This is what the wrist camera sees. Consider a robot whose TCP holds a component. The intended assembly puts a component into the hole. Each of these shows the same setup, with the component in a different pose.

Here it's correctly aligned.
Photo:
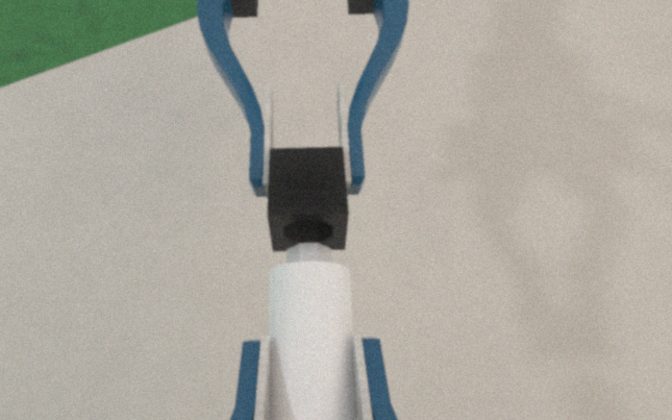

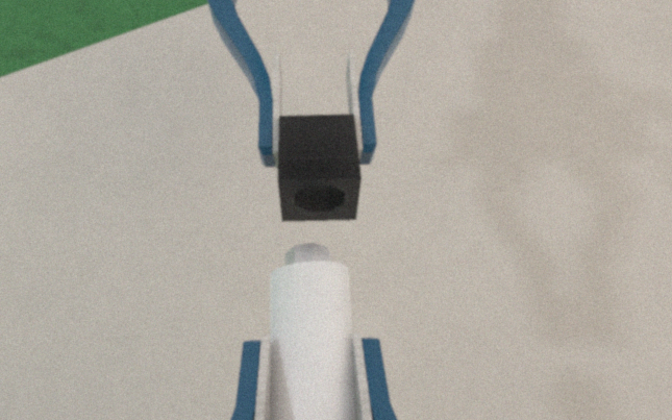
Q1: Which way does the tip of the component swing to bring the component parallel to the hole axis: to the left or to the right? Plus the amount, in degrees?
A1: 0°
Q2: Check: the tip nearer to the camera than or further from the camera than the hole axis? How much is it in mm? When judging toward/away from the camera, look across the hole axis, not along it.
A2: Further, 9.8 mm
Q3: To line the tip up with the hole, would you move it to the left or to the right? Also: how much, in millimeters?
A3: Right, 3.6 mm
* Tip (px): [308, 253]
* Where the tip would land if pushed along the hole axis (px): [307, 218]
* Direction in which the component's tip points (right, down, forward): [-0.01, -0.74, 0.68]
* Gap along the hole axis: 11.5 mm

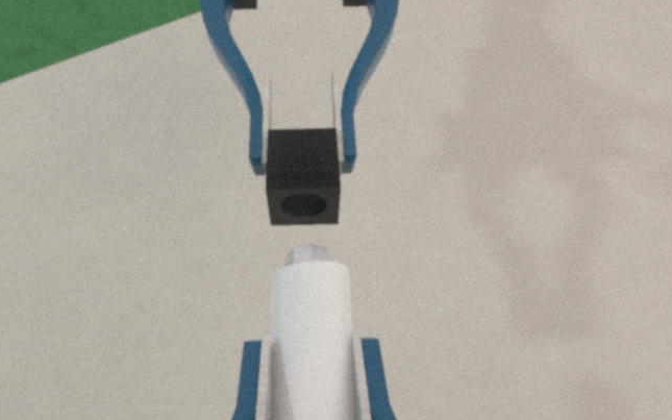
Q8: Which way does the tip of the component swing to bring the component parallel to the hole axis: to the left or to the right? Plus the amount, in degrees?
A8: 0°
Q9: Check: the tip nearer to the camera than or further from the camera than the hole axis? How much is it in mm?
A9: Nearer, 3.1 mm
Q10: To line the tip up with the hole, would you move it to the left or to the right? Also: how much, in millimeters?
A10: Left, 1.4 mm
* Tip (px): [309, 255]
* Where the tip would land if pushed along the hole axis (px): [308, 202]
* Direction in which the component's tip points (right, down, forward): [-0.01, -0.71, 0.70]
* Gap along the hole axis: 17.6 mm

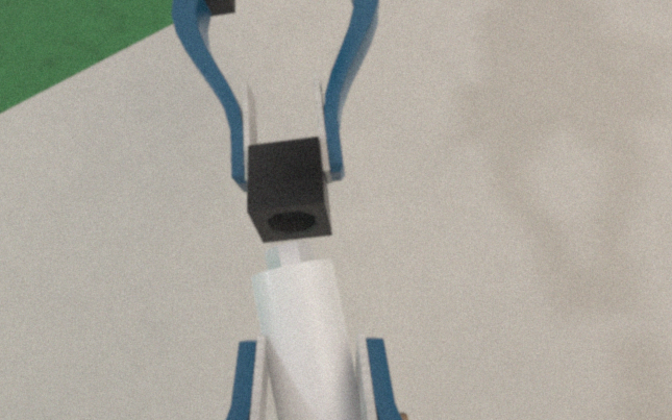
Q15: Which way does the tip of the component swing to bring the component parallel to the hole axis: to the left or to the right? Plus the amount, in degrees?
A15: Right, 9°
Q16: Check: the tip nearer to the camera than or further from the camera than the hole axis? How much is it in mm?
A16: Nearer, 9.5 mm
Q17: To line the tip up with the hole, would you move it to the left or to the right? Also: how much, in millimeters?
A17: Right, 1.5 mm
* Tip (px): [287, 247]
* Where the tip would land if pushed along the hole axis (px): [286, 209]
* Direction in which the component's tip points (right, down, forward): [-0.21, -0.88, 0.43]
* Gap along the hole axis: 11.6 mm

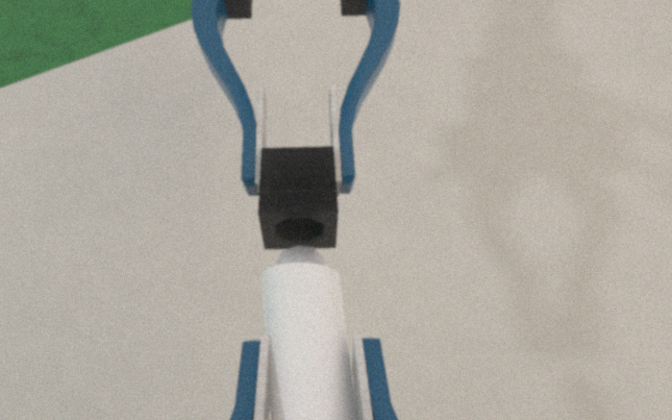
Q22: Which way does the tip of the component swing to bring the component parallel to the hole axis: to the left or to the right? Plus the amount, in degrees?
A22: Right, 4°
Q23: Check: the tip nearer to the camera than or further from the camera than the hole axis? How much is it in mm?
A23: Further, 1.6 mm
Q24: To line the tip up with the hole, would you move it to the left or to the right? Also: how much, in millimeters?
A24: 0.0 mm
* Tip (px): [299, 258]
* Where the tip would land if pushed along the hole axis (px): [299, 234]
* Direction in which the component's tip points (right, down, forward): [-0.09, -0.67, 0.74]
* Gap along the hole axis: 7.7 mm

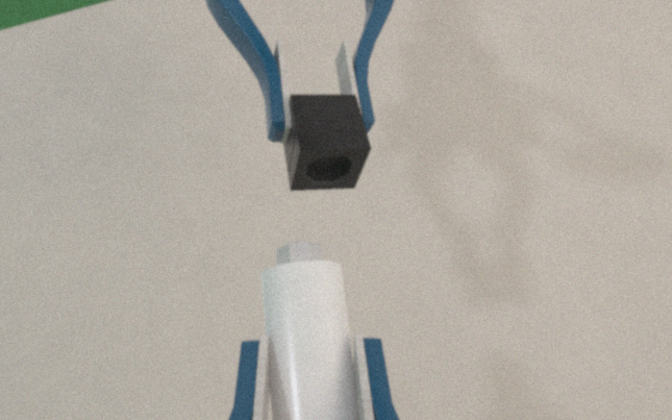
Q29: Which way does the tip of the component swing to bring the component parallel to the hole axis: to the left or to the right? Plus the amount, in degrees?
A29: Left, 3°
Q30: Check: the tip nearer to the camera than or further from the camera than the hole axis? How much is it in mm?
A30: Nearer, 3.7 mm
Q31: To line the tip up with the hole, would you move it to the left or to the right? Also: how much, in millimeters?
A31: Right, 13.3 mm
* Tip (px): [298, 250]
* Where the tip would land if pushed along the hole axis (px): [287, 171]
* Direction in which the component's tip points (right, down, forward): [-0.10, -0.81, 0.58]
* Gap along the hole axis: 27.0 mm

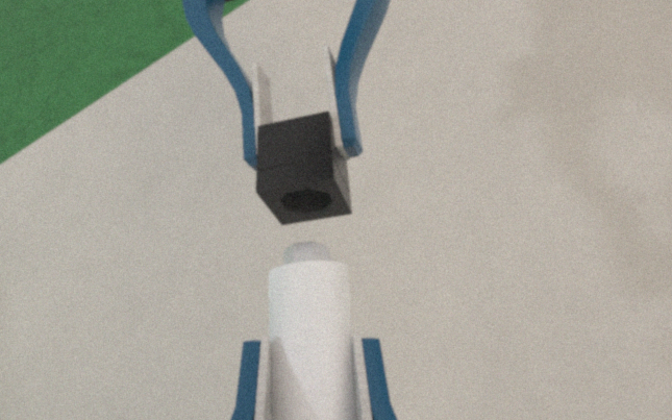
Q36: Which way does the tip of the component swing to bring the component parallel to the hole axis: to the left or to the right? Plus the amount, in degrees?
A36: 0°
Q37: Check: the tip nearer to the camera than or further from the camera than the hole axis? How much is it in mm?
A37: Further, 4.5 mm
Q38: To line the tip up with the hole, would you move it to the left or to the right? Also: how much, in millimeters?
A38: Right, 0.2 mm
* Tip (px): [307, 250]
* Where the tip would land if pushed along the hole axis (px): [305, 210]
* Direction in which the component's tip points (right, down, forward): [-0.03, -0.79, 0.61]
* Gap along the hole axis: 12.6 mm

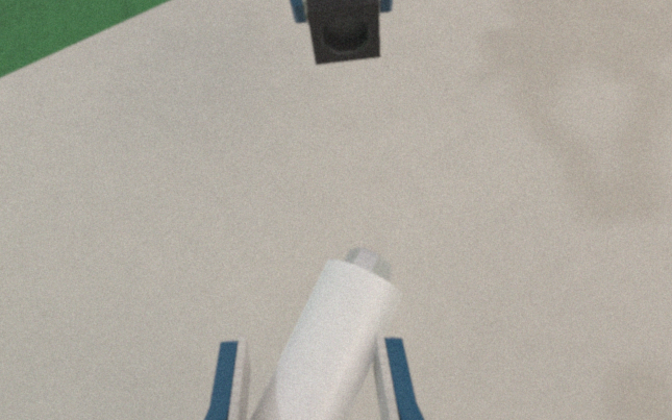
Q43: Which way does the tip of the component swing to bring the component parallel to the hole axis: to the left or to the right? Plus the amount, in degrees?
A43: Left, 29°
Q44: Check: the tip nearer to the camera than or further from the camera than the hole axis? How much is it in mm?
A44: Further, 25.3 mm
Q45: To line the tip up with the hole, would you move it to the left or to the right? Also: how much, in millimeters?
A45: Left, 0.2 mm
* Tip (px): [371, 260]
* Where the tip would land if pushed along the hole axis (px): [352, 88]
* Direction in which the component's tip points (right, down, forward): [0.47, -0.70, 0.53]
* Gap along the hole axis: 67.5 mm
